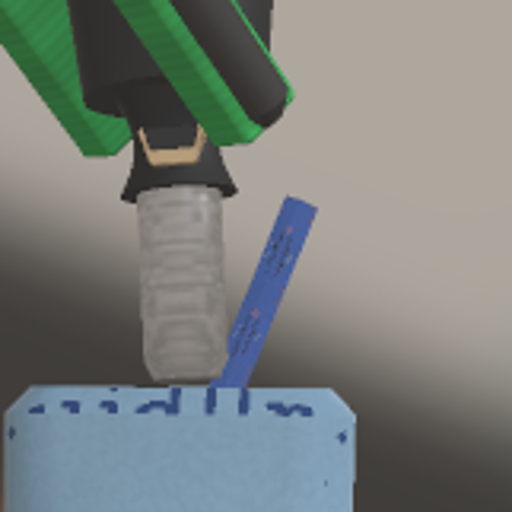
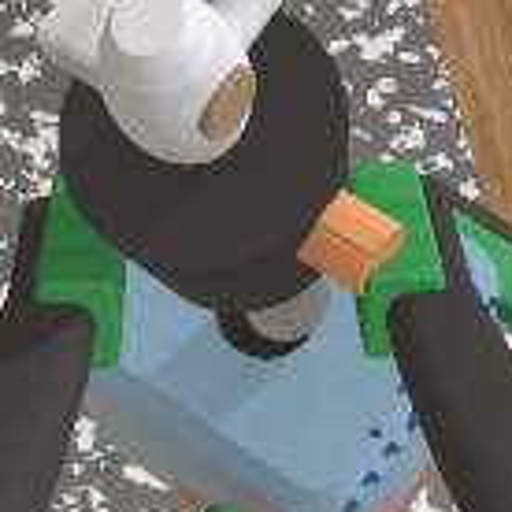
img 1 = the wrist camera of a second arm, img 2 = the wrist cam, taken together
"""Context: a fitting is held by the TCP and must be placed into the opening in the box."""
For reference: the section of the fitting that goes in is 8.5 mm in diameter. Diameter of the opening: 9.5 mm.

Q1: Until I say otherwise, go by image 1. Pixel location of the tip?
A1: (187, 379)

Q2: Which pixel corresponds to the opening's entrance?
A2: (174, 387)

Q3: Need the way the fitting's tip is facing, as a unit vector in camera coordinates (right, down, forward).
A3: [0.05, 1.00, 0.03]

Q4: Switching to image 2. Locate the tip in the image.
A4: (288, 304)

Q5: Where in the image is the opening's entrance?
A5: (266, 308)

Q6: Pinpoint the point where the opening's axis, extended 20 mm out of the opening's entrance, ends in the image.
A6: (256, 243)

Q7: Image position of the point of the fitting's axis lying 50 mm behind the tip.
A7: (196, 118)

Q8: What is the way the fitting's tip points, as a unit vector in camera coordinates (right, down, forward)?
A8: [0.19, 0.32, 0.93]

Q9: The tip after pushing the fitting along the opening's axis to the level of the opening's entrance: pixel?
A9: (288, 307)

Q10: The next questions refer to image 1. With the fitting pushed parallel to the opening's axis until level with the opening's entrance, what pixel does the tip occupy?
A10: (186, 387)

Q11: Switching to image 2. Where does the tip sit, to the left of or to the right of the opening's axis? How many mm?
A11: right, 2.2 mm

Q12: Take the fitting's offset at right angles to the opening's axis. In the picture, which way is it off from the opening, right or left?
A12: right

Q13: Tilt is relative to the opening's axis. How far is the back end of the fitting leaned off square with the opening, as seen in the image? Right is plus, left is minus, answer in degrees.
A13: -6°

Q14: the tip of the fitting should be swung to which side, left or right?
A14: left
